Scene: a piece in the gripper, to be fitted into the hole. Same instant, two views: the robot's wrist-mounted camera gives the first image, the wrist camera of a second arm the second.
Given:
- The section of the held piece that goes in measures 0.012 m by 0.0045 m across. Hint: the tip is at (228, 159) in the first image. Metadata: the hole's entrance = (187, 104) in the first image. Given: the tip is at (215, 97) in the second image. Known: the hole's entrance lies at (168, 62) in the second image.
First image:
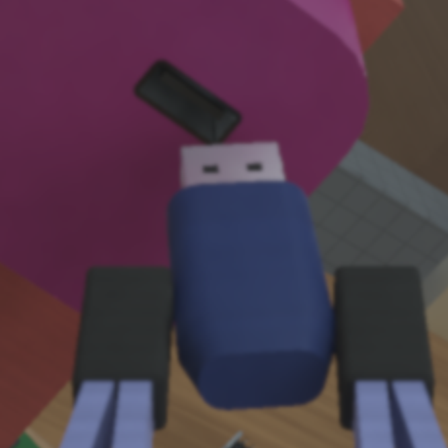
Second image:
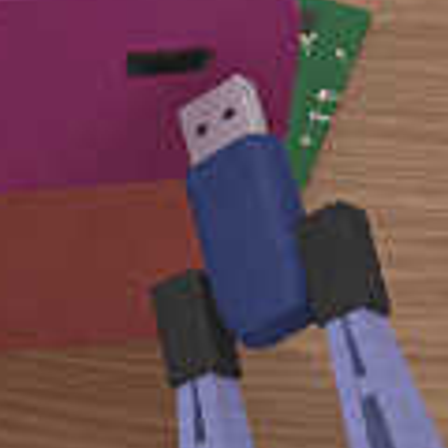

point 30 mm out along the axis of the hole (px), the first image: (184, 223)
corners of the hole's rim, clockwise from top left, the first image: (161, 63), (237, 117), (214, 143), (138, 90)
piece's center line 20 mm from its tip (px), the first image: (243, 252)
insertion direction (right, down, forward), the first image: [-0.03, -0.40, 0.92]
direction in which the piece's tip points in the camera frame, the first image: [-0.09, -0.46, 0.88]
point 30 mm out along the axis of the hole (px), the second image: (192, 223)
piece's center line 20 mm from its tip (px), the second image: (245, 203)
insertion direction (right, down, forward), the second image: [-0.12, -0.77, 0.63]
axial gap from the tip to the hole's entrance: 7 mm
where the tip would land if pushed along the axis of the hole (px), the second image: (209, 59)
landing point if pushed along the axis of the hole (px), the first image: (228, 132)

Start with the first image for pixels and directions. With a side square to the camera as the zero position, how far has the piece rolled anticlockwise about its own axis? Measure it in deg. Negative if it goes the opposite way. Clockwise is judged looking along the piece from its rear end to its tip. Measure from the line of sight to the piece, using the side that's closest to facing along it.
-7

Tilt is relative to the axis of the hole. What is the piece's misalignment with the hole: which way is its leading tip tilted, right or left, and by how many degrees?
Left, 4 degrees

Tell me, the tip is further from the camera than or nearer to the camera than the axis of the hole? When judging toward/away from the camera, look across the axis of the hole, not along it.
further

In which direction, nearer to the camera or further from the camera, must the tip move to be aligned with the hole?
nearer

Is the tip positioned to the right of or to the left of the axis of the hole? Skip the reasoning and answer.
right

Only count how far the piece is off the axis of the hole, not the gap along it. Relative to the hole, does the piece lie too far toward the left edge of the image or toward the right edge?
It lies too far toward the right edge.

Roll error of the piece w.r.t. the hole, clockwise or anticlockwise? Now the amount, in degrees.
39° anticlockwise

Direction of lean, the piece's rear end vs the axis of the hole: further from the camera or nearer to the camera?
further

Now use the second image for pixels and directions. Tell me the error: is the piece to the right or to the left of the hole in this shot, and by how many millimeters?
To the right, 6 millimeters

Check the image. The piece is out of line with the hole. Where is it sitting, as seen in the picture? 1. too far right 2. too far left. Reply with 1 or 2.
1
